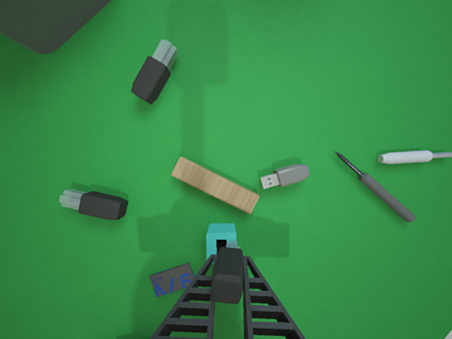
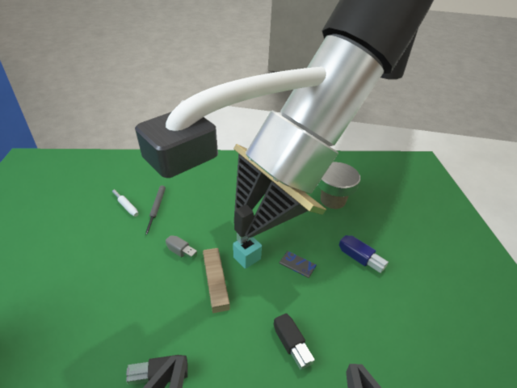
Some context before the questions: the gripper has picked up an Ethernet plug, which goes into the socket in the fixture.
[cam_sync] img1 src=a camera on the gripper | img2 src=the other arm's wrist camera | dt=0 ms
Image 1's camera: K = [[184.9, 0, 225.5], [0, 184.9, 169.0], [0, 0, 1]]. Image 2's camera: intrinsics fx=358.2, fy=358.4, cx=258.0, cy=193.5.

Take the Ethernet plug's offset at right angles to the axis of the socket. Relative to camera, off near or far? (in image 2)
Far
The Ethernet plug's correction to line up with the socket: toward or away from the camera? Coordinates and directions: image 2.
Toward
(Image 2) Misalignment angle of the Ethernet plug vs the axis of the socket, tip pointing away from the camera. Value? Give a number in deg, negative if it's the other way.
5.8
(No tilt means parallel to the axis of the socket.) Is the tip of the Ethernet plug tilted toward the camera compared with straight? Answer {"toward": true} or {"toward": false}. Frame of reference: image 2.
{"toward": false}
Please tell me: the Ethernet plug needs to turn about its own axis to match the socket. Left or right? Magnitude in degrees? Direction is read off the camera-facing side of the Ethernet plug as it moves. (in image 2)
3.3° right
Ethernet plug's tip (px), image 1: [232, 249]
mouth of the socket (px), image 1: [221, 248]
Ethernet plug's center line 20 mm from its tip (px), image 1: [230, 264]
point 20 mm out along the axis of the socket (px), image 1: [220, 264]
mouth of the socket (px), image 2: [247, 244]
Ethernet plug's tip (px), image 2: [243, 239]
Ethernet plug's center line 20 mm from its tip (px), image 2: [243, 226]
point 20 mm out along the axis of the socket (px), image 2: [248, 230]
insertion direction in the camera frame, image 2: [-0.04, 0.76, 0.65]
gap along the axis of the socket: 0.7 mm
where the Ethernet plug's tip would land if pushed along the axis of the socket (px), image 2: [243, 239]
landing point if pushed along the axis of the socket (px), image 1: [231, 248]
